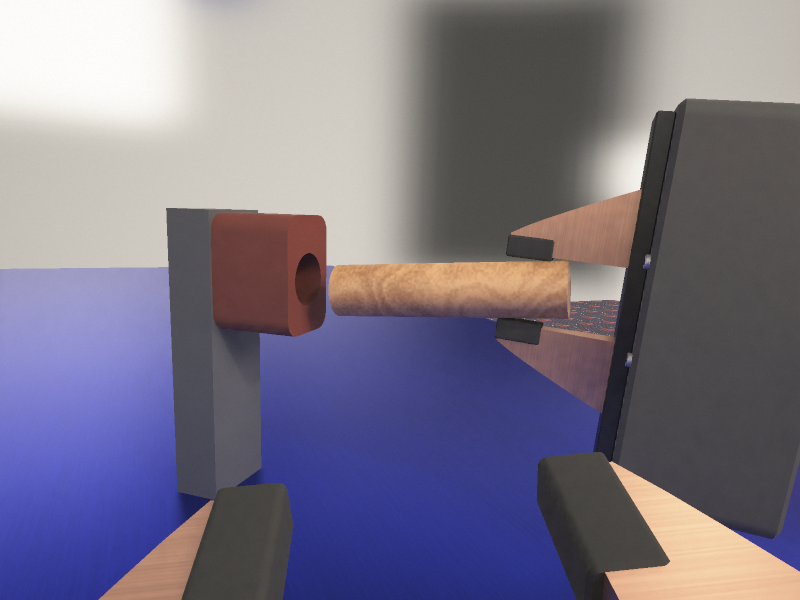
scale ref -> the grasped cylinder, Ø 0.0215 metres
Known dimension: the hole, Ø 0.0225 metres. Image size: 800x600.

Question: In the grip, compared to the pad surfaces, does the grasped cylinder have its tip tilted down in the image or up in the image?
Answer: Down
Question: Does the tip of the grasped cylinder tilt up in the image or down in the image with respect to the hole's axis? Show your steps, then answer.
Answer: Tip at (339, 290)
50 mm back along its center line: (455, 290)
If it were straight, that would be at (455, 299)
The difference has a component of 9.8 px up in the image
At about 2.54 px/mm, that's 9.8 / 2.54 = 3.9 mm
Its back end leans asin(3.9 / 50) = 4° that way, so its tip points down in the image
Answer: Down
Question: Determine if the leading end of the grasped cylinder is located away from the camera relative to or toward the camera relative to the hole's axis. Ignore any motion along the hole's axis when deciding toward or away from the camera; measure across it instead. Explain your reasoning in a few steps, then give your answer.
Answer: Tip at (339, 290), hole at (308, 279)
Gap along the axis ≈ 13.4 mm
Pushed straight in, it lands at (311, 288)
Its miss has a component of 3.6 px away from the camera
Scale that way ≈ 1.12 px/mm
Offset = 3.6 / 1.12 = 3.2 mm
Answer: Away
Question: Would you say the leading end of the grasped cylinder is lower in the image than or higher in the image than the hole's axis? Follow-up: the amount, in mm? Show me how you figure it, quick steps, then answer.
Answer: Tip at (339, 290), hole at (308, 279)
Gap along the axis ≈ 13.4 mm
Pushed straight in, it lands at (311, 288)
Its miss has a component of 8.2 px down in the image
Scale that way ≈ 2.35 px/mm
Offset = 8.2 / 2.35 = 3.5 mm
Answer: 3.5 mm lower
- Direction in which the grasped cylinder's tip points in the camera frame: [-0.95, -0.01, 0.33]
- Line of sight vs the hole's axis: 62°
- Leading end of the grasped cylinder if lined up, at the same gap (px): (337, 281)
